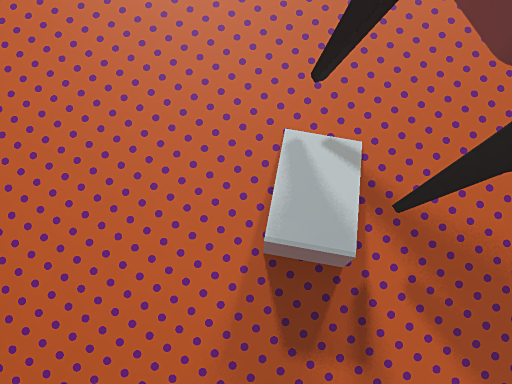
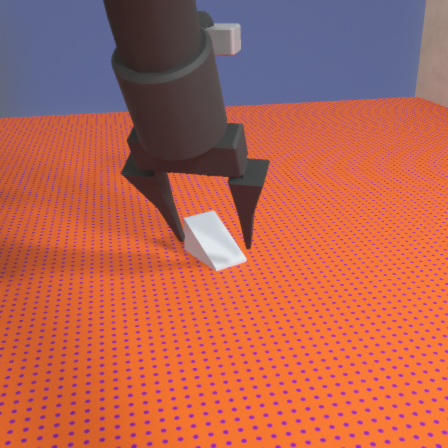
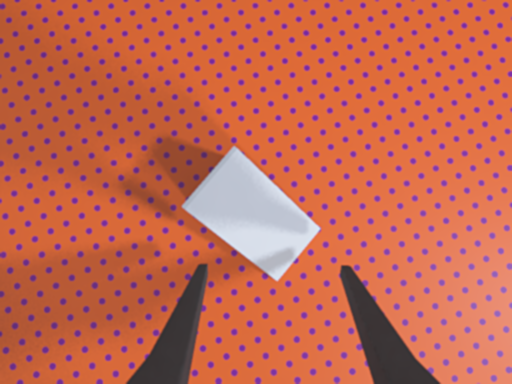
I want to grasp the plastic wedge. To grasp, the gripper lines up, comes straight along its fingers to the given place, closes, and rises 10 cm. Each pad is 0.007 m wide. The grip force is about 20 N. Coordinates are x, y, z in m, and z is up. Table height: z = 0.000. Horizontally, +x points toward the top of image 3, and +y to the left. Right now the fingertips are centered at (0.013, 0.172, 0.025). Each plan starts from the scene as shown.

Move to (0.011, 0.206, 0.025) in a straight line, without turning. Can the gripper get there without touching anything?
Yes.

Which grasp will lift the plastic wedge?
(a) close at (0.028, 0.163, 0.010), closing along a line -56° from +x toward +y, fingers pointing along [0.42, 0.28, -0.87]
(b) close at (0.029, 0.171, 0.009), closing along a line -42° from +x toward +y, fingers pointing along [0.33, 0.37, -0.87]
(b)

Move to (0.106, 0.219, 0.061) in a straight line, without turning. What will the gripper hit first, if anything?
Nothing

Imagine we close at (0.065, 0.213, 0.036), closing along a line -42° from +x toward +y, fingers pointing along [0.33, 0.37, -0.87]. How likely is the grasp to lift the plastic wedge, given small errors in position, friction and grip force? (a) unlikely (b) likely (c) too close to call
a

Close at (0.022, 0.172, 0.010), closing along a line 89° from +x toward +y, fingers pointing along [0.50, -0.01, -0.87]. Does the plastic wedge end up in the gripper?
No.

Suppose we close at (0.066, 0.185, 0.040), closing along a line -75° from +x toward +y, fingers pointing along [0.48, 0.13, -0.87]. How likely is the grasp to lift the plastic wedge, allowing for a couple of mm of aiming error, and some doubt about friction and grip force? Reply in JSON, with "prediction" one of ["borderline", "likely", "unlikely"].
{"prediction": "unlikely"}
